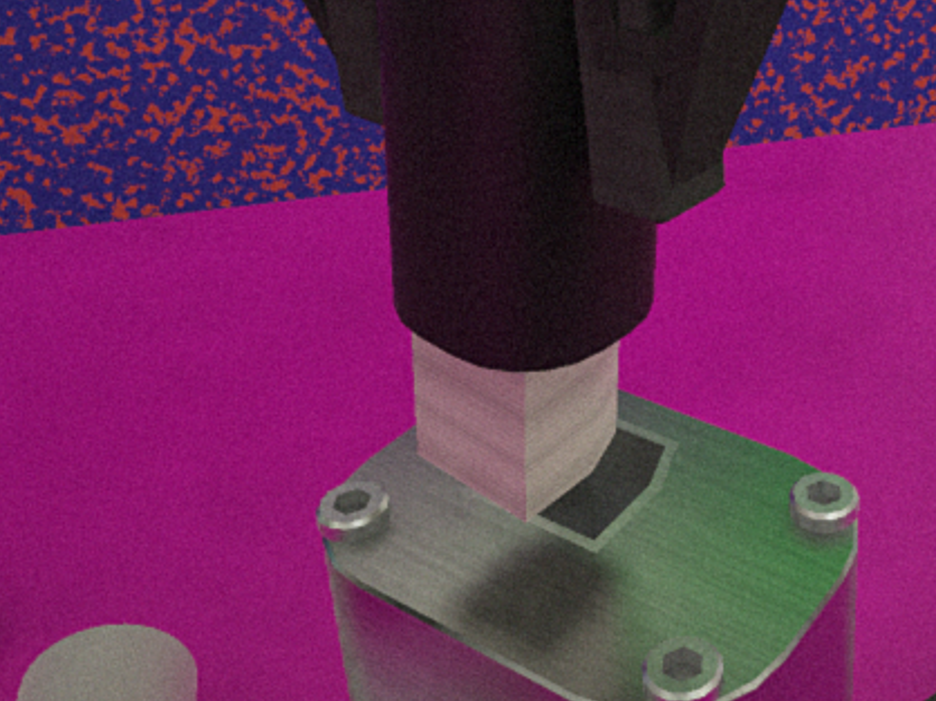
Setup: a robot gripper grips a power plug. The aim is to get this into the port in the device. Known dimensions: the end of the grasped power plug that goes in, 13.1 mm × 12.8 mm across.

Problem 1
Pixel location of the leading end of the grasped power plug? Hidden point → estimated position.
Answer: [526, 449]

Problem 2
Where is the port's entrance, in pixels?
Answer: [582, 470]

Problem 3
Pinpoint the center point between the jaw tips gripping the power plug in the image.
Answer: [520, 148]

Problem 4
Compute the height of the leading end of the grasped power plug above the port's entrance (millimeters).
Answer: 8.0 mm

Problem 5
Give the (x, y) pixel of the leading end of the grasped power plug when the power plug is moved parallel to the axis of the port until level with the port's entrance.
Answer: [533, 522]

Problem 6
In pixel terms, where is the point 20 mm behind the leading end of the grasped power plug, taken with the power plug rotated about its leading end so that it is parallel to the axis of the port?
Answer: [508, 249]

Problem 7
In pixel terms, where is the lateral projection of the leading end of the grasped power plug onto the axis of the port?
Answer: [577, 400]

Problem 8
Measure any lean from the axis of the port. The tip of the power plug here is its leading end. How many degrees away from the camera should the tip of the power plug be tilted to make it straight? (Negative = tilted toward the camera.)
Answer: -2°

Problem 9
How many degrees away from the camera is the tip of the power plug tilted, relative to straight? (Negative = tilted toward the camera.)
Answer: 2°

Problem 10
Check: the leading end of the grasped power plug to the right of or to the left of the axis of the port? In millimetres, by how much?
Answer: left, 4.8 mm

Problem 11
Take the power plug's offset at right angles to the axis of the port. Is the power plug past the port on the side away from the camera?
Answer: No

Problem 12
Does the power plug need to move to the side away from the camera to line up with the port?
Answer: Yes

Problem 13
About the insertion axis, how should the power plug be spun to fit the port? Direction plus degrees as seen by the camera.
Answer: CCW 4°

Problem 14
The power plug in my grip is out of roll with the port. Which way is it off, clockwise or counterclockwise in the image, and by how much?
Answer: Clockwise, by 4°.

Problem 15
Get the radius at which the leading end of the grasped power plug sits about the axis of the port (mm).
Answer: 7.8 mm
